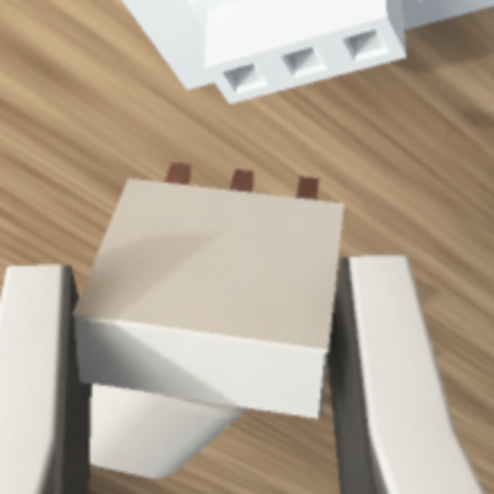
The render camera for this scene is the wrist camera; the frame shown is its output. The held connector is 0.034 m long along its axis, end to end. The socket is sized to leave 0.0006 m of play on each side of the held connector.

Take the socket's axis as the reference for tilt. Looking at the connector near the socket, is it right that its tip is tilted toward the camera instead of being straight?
No
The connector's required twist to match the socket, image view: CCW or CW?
CCW
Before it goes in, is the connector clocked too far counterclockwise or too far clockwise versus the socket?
clockwise
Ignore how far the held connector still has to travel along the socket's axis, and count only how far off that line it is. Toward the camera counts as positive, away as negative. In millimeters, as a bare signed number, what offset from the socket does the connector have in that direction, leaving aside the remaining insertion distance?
-8
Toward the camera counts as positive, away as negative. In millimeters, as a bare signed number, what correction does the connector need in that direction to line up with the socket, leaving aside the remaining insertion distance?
8
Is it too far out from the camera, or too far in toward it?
Too far out from the camera, 8 mm.
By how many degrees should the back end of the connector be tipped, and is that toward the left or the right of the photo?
6°, toward the right.
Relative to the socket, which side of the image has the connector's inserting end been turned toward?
Right
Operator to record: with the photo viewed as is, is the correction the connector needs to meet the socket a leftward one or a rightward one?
Rightward
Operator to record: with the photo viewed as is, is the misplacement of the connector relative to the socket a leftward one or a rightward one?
Leftward
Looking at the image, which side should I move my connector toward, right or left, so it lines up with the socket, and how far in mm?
Right, 7 mm
